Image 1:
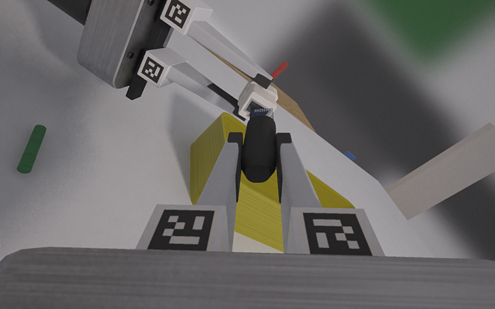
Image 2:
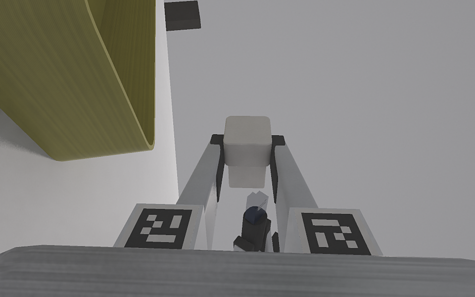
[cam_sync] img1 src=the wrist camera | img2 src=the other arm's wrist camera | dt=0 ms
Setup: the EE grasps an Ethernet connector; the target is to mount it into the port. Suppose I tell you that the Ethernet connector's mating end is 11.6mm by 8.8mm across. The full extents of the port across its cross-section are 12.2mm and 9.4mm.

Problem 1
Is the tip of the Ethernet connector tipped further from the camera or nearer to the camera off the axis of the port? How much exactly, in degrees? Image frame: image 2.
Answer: 1 degree further

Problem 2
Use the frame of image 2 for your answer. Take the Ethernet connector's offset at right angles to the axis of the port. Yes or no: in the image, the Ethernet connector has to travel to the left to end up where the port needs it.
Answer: Yes

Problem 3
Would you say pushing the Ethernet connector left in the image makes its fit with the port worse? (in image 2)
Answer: No

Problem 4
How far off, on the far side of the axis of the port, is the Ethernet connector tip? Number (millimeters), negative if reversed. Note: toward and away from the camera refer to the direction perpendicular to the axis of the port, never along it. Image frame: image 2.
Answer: 0

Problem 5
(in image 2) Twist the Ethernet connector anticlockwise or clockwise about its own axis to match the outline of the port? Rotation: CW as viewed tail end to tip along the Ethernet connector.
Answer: clockwise

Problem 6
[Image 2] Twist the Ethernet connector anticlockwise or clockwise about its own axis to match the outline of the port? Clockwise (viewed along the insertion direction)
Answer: clockwise

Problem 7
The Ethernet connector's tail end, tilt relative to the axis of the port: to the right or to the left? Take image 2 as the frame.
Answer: left
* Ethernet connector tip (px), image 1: [262, 114]
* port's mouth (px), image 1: [257, 110]
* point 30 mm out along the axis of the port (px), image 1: [256, 132]
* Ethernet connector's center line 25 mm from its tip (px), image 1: [260, 137]
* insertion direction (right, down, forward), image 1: [0.04, -0.52, 0.86]
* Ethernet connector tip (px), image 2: [257, 199]
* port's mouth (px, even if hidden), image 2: [246, 175]
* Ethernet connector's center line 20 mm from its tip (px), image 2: [254, 220]
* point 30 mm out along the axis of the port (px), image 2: [246, 210]
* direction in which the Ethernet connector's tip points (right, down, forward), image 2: [0.04, -0.76, -0.65]
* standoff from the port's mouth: 19 mm
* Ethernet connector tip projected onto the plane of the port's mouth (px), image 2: [259, 175]
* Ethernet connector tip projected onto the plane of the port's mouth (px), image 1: [262, 101]

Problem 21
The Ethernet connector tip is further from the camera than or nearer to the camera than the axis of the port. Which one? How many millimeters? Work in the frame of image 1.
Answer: 5 mm nearer

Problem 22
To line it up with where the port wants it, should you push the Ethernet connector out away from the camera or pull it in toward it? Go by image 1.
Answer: Push out
